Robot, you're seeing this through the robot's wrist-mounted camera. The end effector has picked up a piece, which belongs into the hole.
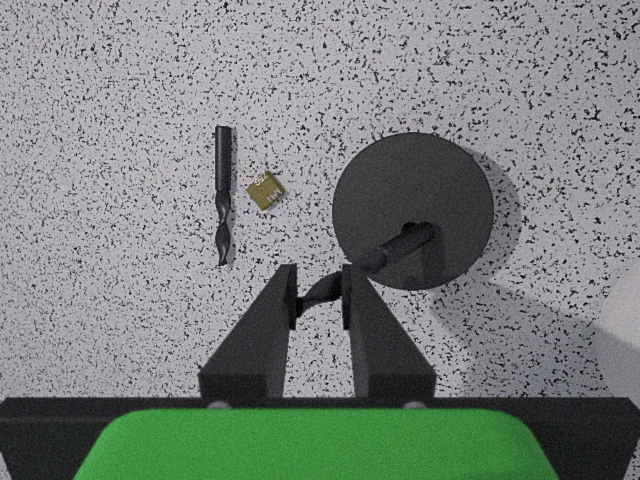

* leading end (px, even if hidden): (426,230)
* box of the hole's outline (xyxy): [400, 221, 421, 241]
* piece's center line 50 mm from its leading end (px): (356,273)
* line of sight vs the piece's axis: 35 deg
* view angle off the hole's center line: 11 deg
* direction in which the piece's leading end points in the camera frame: [0.67, -0.32, 0.67]
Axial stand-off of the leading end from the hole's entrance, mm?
Unclear when looking along the axis: about 0 to 20 mm. A side view would help.
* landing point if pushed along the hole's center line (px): (427,229)
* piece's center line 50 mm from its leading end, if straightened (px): (416,256)
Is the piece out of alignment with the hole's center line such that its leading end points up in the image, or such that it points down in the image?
up
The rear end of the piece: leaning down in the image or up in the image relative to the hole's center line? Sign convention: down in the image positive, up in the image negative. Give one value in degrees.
10
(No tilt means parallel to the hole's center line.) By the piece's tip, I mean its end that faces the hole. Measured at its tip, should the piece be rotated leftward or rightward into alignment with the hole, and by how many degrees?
Leftward, 25°
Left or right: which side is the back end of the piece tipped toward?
Left
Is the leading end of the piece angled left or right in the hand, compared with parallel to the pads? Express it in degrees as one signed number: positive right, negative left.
42
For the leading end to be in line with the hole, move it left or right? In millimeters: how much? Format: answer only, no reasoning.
left, 7.0 mm
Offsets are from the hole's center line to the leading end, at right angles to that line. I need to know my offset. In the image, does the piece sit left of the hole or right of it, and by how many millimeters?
Right of it, 7.0 mm
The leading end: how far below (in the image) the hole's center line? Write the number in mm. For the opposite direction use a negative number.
-1.5
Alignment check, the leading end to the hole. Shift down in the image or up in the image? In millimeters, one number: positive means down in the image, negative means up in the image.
1.5
